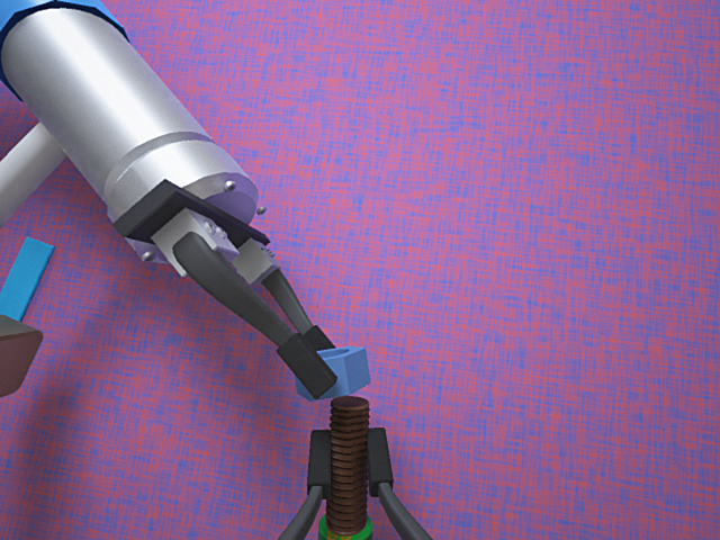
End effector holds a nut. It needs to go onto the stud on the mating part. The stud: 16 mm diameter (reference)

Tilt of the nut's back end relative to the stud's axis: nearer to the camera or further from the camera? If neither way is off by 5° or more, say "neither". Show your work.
If it were straight, the nut would be seen about 75° from end-on
It's seen about 76° from end-on
Its back end leans 76 - 75 = 1° further from the camera, so its leading end points nearer to the camera
So: neither
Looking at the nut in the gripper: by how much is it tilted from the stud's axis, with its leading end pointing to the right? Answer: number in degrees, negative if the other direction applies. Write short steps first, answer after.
Leading end at (334, 388)
10 mm back along its center line: (330, 363)
If it were straight, that would be at (335, 362)
The difference has a component of 5.0 px to the left
At about 2.53 px/mm, that's 5.0 / 2.53 = 2.0 mm
Its back end leans asin(2.0 / 10) = 12° that way, so its leading end points to the right
So: 12
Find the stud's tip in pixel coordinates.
(350, 401)
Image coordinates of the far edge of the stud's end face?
(350, 396)
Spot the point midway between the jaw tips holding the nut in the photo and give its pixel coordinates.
(333, 377)
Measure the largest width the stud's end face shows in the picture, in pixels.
37
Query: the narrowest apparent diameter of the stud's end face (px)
11
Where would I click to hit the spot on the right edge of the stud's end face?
(368, 401)
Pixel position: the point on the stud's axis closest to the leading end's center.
(350, 389)
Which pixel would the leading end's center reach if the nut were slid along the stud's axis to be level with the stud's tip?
(333, 400)
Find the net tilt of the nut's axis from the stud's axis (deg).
11
